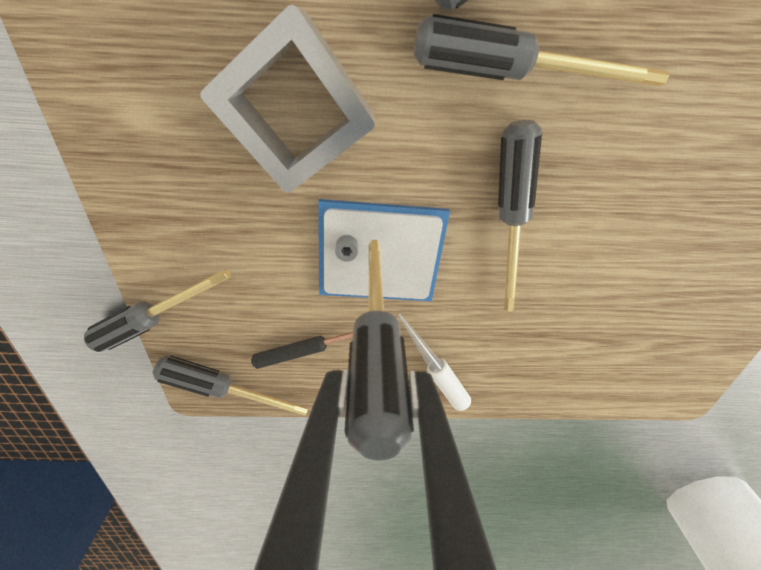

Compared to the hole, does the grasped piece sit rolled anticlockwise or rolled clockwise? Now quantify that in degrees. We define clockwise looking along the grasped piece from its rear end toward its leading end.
anticlockwise, 4°
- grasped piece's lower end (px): (374, 243)
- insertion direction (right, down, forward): [-0.02, -0.56, 0.83]
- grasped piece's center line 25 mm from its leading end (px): (375, 272)

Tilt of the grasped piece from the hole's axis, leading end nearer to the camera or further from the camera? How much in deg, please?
nearer, 1°
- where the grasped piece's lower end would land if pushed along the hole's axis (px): (374, 234)
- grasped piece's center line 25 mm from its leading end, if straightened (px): (374, 271)

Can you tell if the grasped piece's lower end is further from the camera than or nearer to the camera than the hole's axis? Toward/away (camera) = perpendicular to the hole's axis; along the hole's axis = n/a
nearer

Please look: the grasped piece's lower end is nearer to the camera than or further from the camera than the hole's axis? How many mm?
nearer, 11 mm
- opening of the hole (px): (346, 251)
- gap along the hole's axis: 10 mm
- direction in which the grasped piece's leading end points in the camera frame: [-0.03, -0.58, 0.81]
